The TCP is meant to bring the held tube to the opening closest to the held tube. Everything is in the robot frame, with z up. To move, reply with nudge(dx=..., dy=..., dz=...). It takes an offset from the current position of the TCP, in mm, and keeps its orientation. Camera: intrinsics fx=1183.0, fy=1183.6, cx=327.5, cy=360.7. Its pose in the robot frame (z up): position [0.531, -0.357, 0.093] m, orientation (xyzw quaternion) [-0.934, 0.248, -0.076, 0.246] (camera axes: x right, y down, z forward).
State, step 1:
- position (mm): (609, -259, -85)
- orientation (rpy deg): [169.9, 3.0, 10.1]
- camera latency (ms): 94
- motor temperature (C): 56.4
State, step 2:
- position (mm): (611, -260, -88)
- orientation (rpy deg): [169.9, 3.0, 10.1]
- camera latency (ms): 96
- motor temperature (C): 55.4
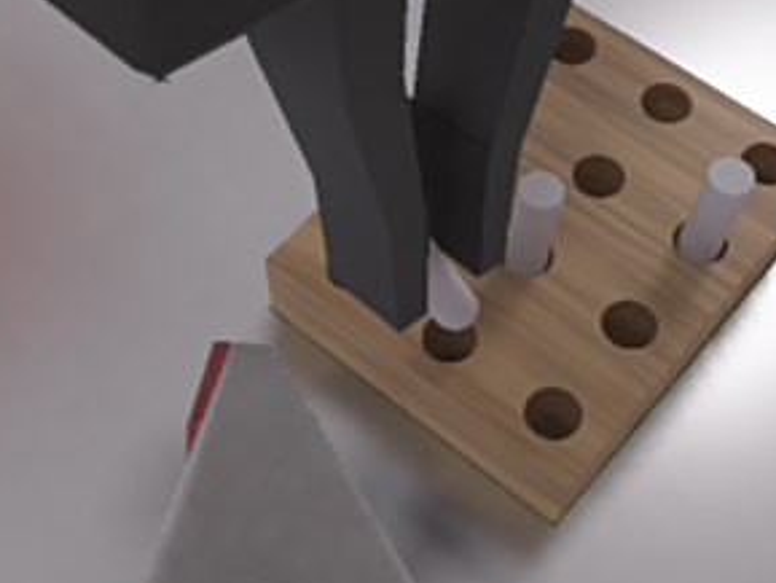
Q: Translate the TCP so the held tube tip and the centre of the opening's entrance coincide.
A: nudge(dx=-2, dy=-1, dz=-9)
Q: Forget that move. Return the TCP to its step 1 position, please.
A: nudge(dx=-2, dy=1, dz=3)
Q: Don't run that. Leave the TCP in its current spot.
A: nudge(dx=0, dy=0, dz=0)
